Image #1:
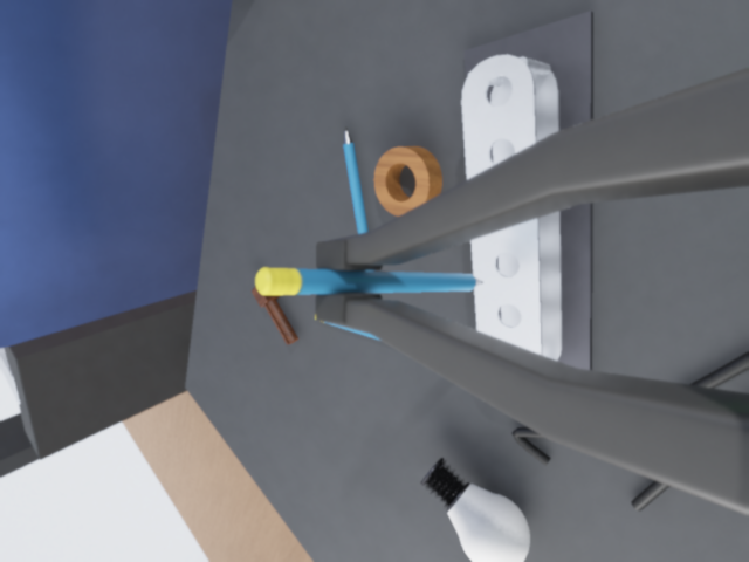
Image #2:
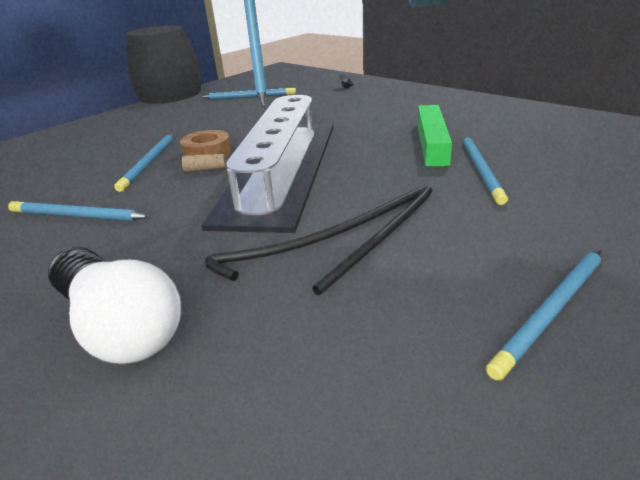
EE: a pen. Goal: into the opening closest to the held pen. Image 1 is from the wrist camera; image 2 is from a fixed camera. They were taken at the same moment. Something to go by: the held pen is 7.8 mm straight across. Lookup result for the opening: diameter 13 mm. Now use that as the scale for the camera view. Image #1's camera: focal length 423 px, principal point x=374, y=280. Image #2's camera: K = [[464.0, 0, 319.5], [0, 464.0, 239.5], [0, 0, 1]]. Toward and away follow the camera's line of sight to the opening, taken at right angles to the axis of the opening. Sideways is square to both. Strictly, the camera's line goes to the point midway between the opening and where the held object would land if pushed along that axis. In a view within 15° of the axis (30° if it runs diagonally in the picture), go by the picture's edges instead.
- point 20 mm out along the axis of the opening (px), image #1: x=489, y=275
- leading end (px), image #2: x=263, y=109
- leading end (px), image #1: x=482, y=282
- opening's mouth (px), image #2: x=273, y=131
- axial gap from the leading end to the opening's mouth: 18.8 mm
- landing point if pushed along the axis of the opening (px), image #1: x=499, y=272
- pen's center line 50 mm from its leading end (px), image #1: x=416, y=282
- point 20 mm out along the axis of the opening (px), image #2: x=270, y=105
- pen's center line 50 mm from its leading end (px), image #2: x=254, y=36
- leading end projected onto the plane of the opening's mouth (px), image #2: x=267, y=133
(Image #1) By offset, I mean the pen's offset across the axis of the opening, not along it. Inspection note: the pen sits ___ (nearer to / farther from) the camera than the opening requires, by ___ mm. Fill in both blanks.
Farther from, 5.7 mm
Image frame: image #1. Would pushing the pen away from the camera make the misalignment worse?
Yes
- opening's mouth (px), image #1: x=506, y=265
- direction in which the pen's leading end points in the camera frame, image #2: [0.10, 0.95, 0.29]
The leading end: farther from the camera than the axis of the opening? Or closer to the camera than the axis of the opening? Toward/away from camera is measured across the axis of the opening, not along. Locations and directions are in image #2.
closer
